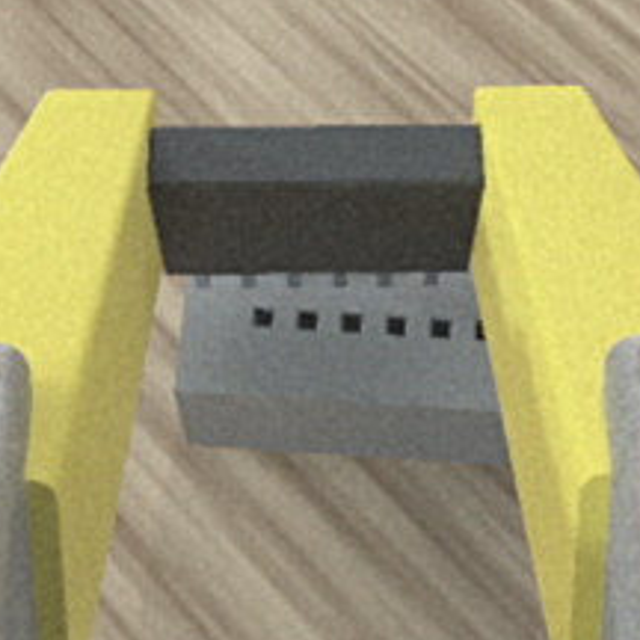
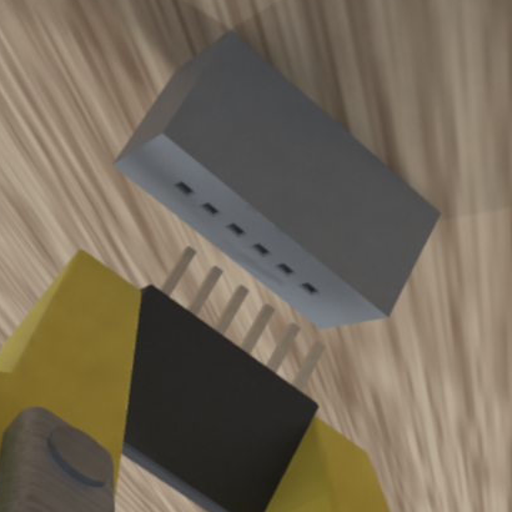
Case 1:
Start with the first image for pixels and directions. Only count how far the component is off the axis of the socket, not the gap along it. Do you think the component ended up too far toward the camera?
No
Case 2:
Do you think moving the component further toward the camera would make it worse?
No
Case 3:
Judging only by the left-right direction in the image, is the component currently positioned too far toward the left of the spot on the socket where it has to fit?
Yes
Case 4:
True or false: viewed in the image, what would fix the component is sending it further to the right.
True
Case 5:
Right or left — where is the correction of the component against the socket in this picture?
Right
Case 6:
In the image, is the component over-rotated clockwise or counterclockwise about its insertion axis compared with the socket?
counterclockwise
